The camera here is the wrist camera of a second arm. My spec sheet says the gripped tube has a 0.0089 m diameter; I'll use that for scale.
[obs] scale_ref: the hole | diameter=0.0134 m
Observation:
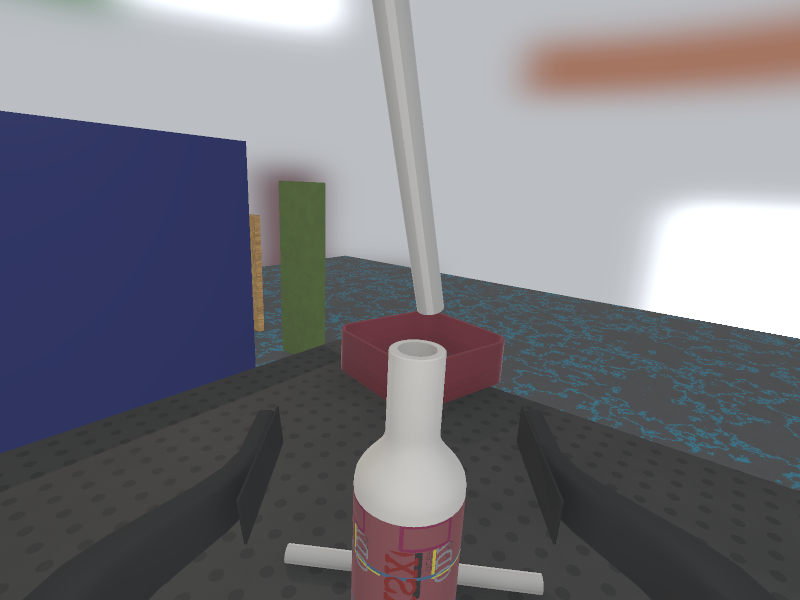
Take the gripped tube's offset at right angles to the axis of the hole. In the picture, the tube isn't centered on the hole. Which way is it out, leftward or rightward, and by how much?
Rightward, 3 mm
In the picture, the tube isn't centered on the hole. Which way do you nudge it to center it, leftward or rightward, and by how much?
Leftward, 3 mm
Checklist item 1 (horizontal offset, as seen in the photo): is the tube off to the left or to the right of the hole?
Right
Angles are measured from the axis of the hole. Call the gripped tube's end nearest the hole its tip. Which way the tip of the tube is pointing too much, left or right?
It points too much to the right.
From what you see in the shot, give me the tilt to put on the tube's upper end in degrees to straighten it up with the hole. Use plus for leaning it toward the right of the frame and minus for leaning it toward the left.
10°
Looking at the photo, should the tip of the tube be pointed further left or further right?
It should be pointed further left.
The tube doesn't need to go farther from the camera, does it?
No, it doesn't.
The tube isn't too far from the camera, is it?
Yes, it is.
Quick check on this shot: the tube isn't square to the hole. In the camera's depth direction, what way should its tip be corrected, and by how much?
Toward the camera, 14°
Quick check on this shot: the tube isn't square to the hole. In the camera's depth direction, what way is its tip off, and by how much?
Away from the camera, 14°
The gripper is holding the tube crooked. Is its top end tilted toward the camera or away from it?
toward
